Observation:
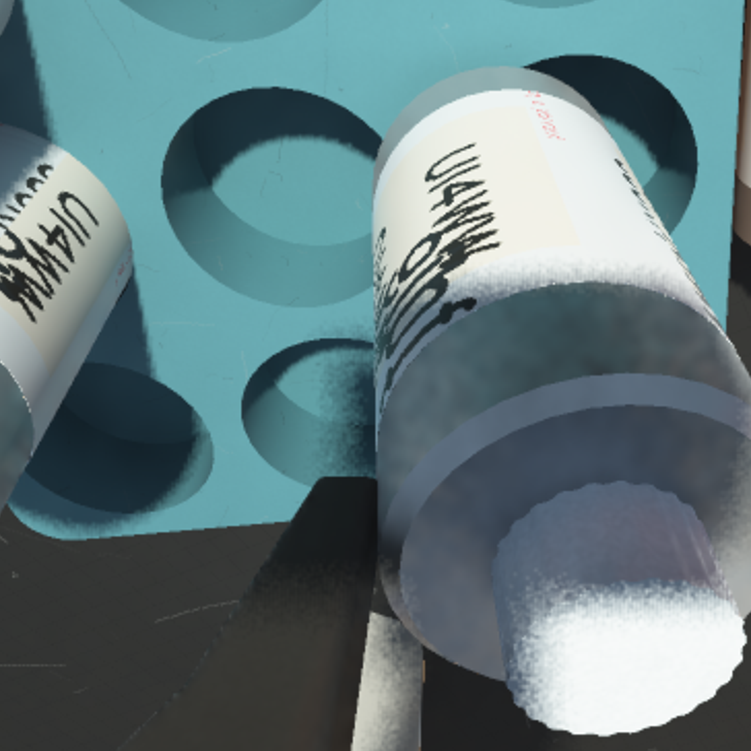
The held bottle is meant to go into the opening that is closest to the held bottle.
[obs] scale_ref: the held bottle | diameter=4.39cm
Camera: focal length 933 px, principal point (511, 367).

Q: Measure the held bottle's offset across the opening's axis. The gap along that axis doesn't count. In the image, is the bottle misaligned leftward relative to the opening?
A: Yes
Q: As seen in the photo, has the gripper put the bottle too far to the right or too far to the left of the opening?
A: It has put it too far to the left.
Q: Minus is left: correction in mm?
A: 14 mm
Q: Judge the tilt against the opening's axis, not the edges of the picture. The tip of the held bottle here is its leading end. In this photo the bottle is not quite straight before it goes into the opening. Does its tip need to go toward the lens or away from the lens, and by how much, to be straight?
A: Toward the lens, 1.9°
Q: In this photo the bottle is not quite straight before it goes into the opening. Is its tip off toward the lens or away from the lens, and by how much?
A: Away from the lens, 1.9°
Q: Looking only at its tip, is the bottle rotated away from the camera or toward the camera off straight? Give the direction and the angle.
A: Away from the camera, 1.9°
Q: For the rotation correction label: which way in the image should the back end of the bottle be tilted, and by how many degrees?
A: Left, 5.9°
